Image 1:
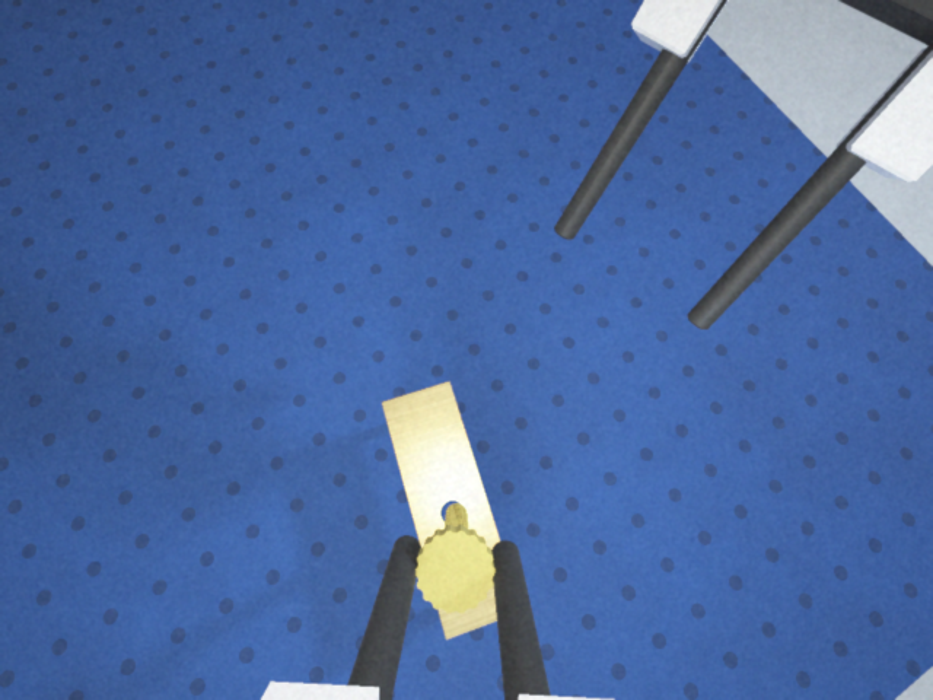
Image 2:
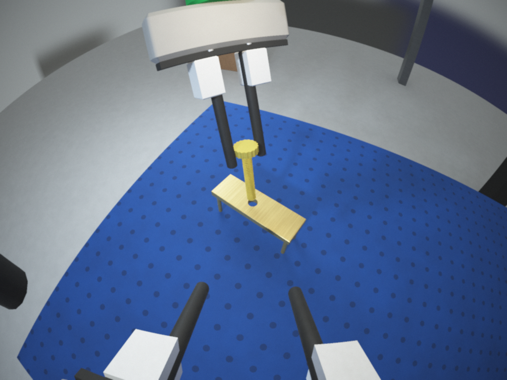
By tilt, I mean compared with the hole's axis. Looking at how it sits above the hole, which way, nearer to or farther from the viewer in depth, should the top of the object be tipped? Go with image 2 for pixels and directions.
Toward the viewer

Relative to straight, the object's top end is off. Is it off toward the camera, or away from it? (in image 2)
away

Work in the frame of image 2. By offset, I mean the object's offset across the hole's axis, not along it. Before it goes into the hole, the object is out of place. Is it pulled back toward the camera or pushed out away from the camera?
Pulled back

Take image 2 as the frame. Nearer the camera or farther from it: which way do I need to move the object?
Farther from it.

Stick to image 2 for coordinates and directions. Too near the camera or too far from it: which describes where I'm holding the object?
Too near the camera.

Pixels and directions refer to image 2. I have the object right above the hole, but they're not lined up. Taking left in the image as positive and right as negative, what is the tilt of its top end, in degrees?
6°

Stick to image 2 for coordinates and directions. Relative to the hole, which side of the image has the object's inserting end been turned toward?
Right

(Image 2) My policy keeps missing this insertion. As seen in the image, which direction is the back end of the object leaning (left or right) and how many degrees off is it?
Left, 6 degrees

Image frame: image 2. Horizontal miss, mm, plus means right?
-1.6 mm
